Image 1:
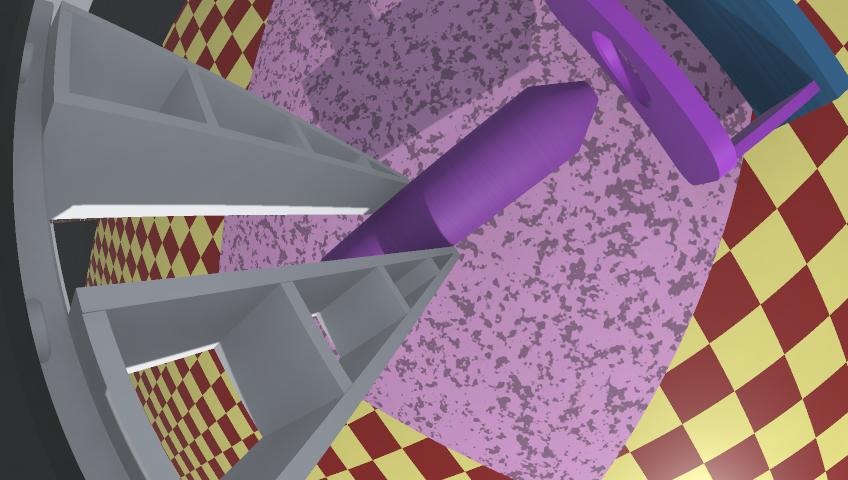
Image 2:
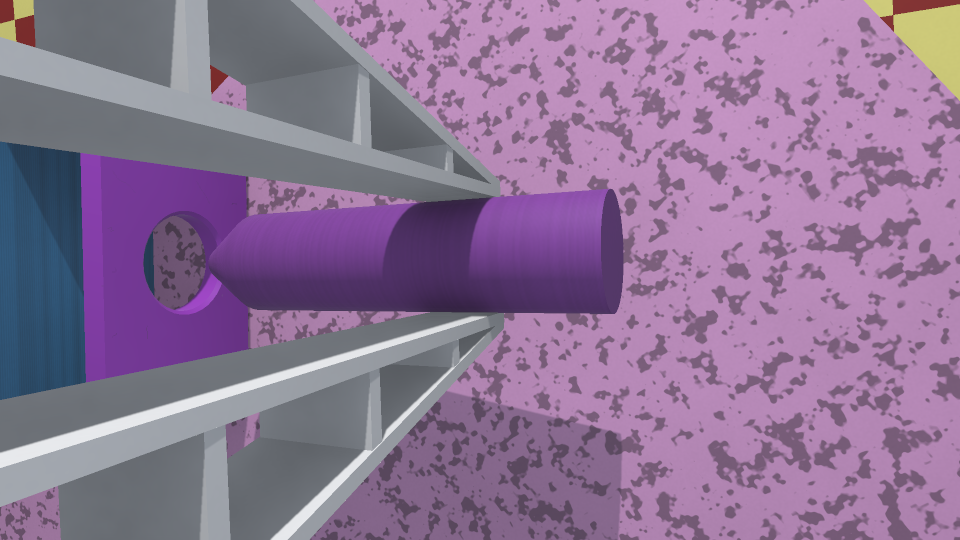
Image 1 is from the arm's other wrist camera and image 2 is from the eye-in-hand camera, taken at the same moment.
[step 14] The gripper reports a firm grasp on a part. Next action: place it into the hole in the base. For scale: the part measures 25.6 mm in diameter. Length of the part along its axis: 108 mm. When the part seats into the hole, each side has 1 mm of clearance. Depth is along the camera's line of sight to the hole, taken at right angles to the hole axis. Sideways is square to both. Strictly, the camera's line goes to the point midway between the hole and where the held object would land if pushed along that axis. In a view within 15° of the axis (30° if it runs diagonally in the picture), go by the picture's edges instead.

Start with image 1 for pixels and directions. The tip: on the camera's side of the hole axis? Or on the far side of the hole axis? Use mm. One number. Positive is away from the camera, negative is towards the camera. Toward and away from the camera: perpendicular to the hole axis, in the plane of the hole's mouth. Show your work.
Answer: Image 1: tip at x=590, y=90, hole at x=621, y=69
Image 2: tip at x=220, y=263, hole at x=187, y=262
Let g be the gap along the axis, d the offset away from image 1's camera, and s the offset downward in image 1
s ≈ -0.5 mm
In image 1 it looks 12.2 mm out along the axis: 0.97 g + 0.23 d = 12.2
In image 2 it looks 8.0 mm out along the axis: 0.71 g + 0.68 d + 0.15 s = 8.0
Solving: g = 13.0 mm, d = -1.7 mm
Answer: -1.7
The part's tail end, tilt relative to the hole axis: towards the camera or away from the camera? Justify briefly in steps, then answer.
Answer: If it were straight, the part would be seen about 82° from end-on
It's seen about 77° from end-on
Its tail end leans 82 - 77 = 5° towards the camera, so its tip points away from the camera
Answer: towards
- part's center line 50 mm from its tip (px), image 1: x=468, y=185
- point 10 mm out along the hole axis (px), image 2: x=216, y=263
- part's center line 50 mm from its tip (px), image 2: x=373, y=258
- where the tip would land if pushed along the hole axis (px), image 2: x=182, y=263
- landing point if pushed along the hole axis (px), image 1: x=621, y=67
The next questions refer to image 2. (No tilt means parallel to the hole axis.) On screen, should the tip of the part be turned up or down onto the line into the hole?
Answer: up
